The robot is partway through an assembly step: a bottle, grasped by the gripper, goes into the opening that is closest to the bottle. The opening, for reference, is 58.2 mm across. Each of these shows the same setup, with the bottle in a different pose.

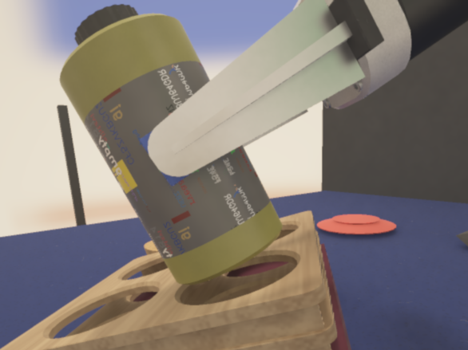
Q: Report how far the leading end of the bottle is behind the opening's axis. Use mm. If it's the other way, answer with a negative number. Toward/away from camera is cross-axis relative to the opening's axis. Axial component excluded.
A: +2.6

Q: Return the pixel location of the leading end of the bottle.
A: [230, 254]

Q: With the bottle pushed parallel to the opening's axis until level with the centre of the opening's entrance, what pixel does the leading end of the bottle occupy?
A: [236, 272]

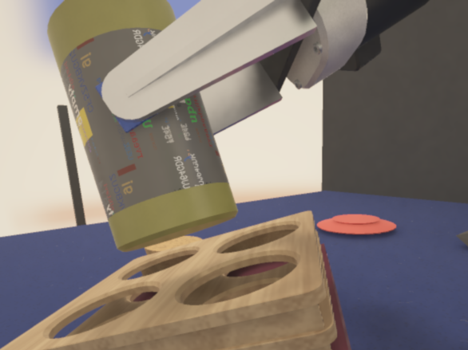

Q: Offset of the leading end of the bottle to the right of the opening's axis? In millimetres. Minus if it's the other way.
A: -18.7

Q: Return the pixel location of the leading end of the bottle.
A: [180, 234]

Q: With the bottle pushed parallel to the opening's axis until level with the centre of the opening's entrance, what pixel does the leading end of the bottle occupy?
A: [199, 286]

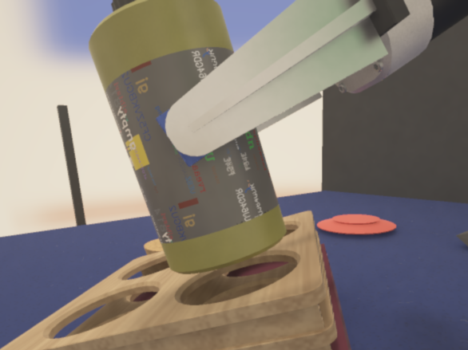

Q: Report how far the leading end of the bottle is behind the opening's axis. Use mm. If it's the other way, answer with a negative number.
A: 0.0

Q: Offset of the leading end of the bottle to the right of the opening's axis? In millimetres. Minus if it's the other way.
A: 0.0

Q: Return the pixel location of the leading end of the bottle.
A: [229, 250]

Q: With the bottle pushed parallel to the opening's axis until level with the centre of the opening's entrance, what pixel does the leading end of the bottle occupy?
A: [236, 274]

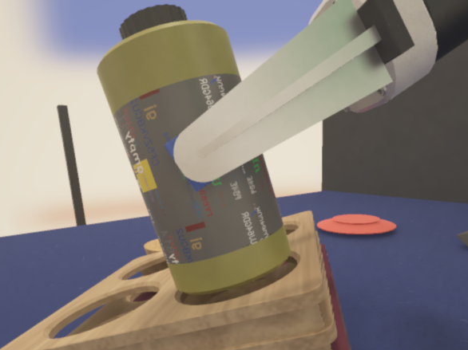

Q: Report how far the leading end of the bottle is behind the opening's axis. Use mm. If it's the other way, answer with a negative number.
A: +0.3

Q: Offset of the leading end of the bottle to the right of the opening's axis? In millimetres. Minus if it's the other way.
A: -0.5

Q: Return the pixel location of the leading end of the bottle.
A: [234, 269]

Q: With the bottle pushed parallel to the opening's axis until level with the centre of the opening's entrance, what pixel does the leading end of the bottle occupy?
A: [235, 274]
